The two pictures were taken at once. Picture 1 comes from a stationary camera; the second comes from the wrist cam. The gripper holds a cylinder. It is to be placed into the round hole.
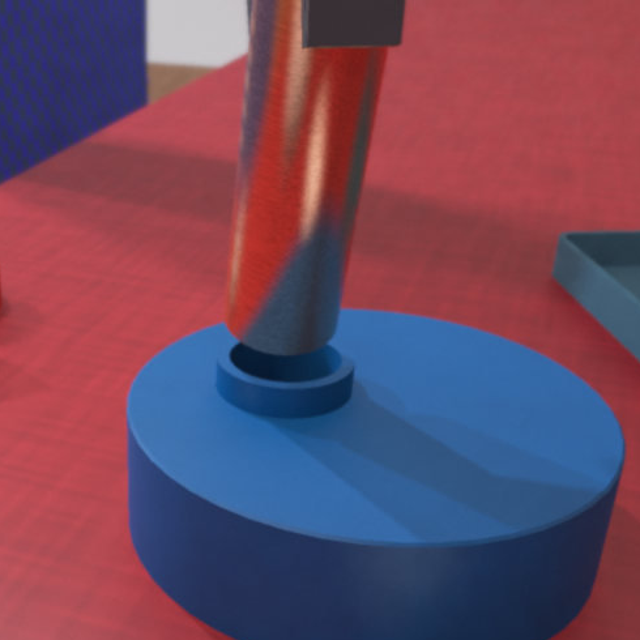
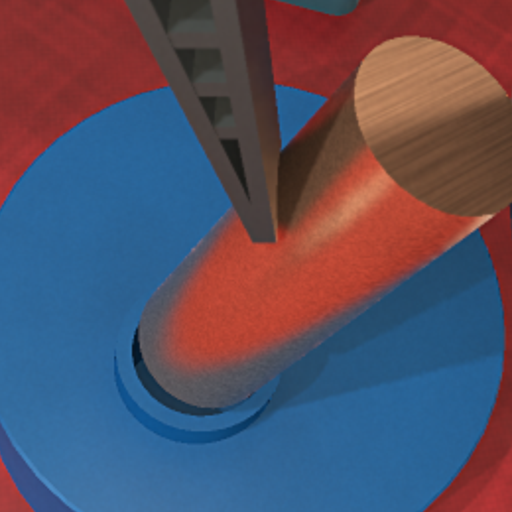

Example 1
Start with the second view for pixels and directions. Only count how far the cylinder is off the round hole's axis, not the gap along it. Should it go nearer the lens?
No

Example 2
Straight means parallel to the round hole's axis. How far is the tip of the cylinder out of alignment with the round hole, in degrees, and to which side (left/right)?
14 degrees, left

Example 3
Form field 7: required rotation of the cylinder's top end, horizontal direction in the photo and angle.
Left, 14°

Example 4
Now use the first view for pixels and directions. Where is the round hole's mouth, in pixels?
(285, 357)

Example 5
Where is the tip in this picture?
(280, 318)

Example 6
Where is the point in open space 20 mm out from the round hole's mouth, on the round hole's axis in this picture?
(290, 281)

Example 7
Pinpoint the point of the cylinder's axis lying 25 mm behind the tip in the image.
(292, 232)

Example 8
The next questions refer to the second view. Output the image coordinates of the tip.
(207, 338)

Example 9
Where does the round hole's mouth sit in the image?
(202, 349)

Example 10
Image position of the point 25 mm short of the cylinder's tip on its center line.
(259, 291)

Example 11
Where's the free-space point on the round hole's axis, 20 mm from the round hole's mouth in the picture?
(214, 310)

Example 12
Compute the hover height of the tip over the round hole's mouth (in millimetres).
11 mm

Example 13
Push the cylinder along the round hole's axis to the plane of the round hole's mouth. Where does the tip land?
(201, 358)

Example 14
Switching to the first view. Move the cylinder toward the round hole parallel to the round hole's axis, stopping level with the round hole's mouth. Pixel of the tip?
(277, 357)
